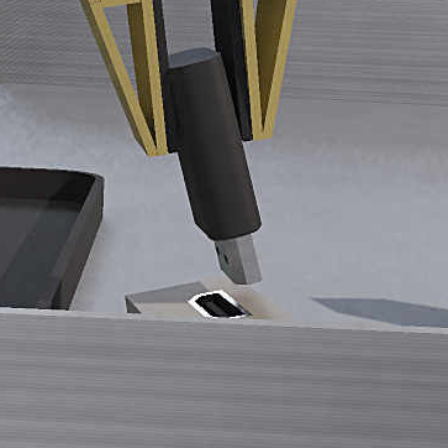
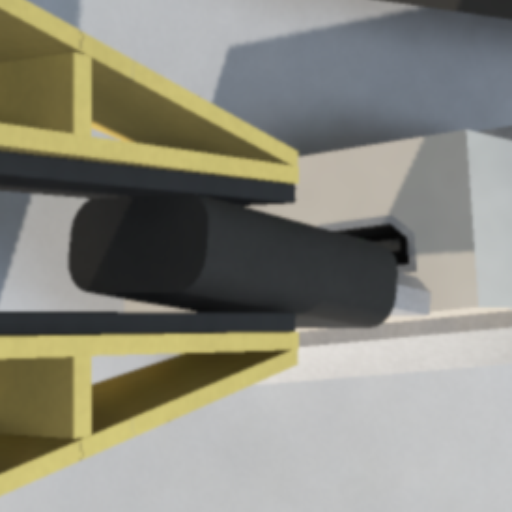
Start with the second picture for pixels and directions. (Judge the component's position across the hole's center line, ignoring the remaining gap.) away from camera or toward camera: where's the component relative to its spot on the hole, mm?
toward camera, 6.2 mm

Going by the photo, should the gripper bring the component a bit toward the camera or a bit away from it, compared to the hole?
A bit away from the camera, 6.2 mm.

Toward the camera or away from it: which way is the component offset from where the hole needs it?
Toward

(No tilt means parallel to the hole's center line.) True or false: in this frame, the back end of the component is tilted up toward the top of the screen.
True

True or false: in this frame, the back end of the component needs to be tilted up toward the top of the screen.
False

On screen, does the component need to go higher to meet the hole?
Yes

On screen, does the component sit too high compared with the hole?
No

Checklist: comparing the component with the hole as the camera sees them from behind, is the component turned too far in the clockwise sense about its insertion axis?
Yes

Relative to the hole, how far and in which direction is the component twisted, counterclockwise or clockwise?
It's twisted 5° clockwise.
